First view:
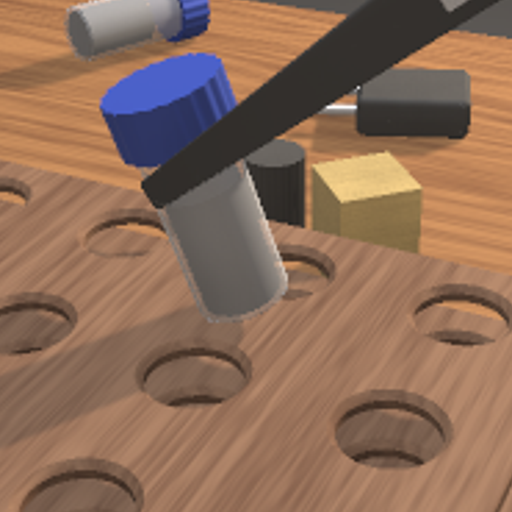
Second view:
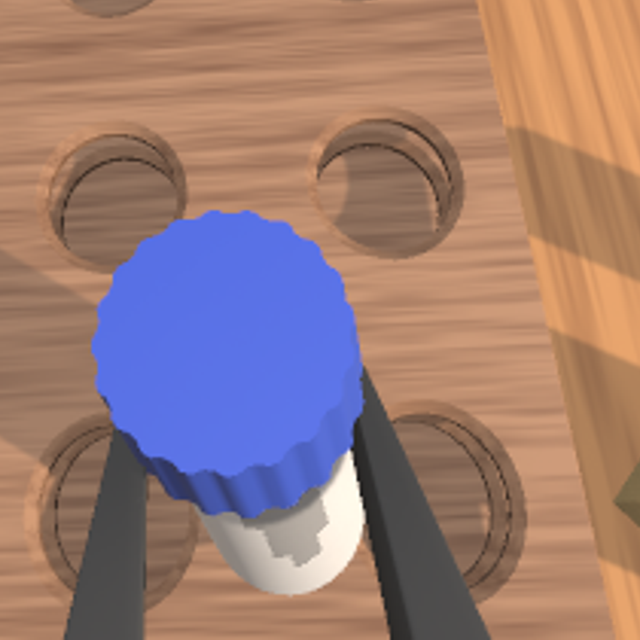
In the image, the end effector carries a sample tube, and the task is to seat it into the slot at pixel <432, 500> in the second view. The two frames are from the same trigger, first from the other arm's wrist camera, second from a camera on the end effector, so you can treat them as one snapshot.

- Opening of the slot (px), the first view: (284, 270)
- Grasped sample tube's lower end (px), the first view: (244, 297)
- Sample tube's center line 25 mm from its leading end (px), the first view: (213, 218)
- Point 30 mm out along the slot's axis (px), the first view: (282, 175)
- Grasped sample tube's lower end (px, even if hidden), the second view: (285, 503)
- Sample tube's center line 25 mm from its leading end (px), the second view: (264, 447)
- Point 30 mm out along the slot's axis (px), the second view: (463, 497)
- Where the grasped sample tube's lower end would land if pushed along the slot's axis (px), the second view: (284, 504)
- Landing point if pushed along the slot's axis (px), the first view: (245, 313)
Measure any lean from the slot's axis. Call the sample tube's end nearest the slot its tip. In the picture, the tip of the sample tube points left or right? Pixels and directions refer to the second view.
right
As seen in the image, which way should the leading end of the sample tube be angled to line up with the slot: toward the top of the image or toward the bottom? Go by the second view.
top
